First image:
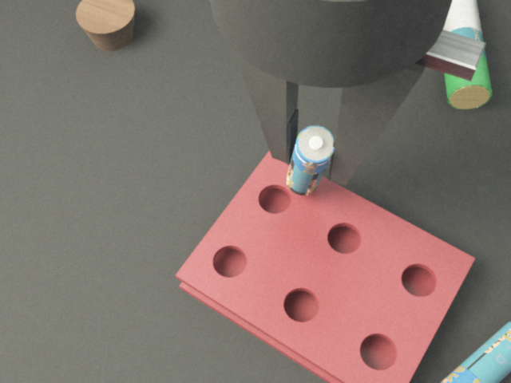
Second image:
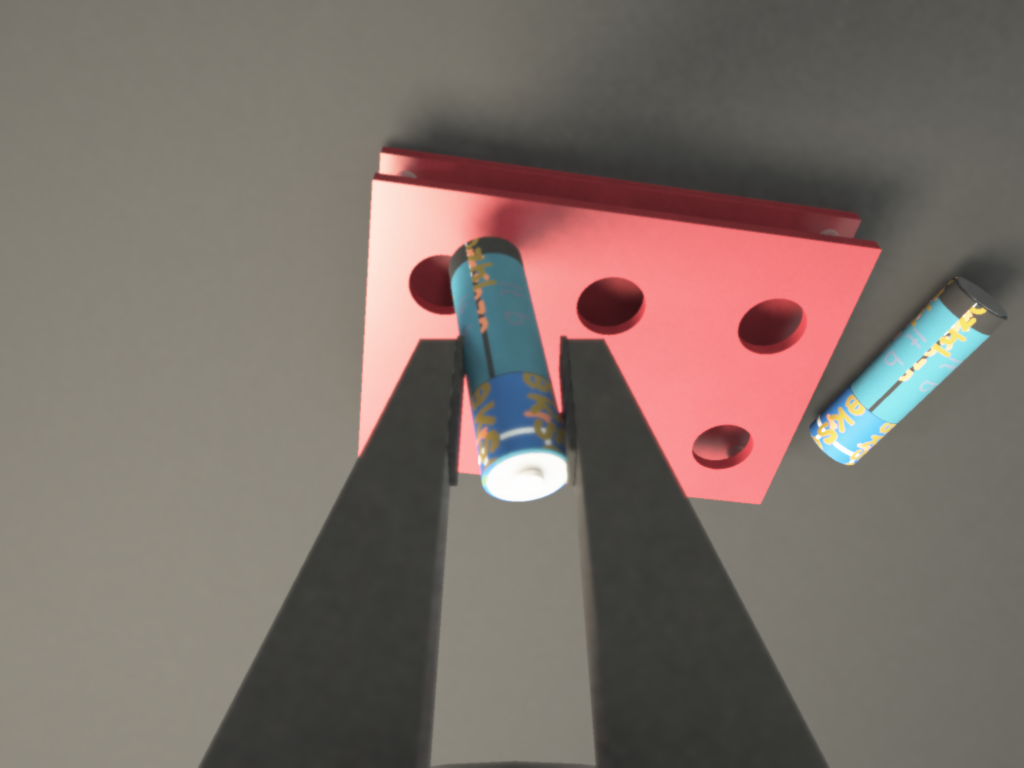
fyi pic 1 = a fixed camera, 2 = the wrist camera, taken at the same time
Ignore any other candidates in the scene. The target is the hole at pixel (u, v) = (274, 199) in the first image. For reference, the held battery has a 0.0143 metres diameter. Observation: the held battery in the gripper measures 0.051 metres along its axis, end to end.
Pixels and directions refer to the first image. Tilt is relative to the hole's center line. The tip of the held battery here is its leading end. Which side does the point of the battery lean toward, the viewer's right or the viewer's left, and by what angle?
The viewer's left, 4°
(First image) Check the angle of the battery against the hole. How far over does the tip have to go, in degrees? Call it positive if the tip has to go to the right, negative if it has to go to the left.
+4°
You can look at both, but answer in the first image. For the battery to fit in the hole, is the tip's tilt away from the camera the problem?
Yes
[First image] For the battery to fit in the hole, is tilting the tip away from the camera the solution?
No
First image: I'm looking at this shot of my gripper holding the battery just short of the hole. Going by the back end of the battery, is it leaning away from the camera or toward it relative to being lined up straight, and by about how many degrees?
Toward the camera, 14°
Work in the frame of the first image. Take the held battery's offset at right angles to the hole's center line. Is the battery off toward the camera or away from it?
away
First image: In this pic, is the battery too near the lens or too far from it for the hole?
Too far
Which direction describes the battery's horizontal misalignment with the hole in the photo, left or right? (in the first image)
Right
